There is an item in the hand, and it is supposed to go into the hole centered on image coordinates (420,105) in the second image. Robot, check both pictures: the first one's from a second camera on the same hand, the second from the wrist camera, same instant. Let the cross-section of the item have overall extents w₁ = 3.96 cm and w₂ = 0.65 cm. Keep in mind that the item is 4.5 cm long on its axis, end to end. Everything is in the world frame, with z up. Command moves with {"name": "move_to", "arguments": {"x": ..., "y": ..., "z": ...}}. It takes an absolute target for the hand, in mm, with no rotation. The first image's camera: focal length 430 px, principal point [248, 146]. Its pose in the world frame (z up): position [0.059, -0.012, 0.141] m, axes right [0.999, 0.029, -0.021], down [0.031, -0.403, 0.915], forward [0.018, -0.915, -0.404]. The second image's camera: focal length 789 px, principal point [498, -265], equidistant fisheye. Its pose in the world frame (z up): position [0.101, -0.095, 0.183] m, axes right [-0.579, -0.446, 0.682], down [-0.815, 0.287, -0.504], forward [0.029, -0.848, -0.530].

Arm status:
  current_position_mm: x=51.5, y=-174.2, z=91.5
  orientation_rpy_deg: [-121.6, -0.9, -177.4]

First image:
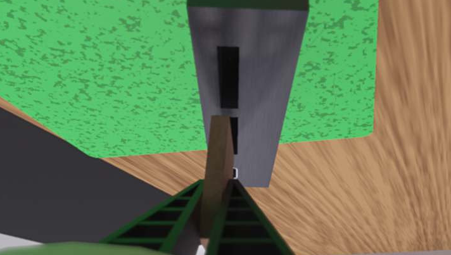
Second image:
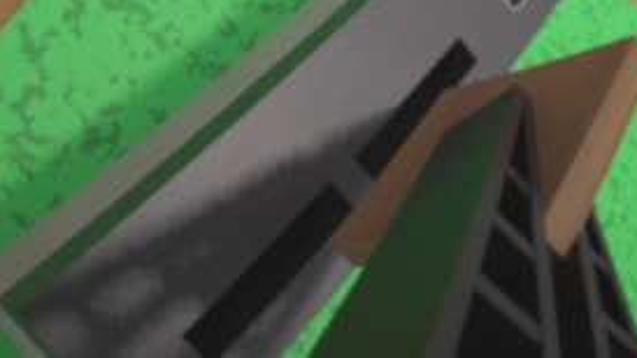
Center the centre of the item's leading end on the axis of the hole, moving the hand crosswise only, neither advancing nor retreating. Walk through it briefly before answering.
Now at x=51.5, y=-174.2, z=91.5
Move by x=1.8, y=-20.8, z=0.0
x: 51.5 + 1.8 = 53.3
y: -174.2 - 20.8 = -195.0
z: 91.5 + 0.0 = 91.5
So: {"name": "move_to", "arguments": {"x": 53.3, "y": -195.0, "z": 91.5}}
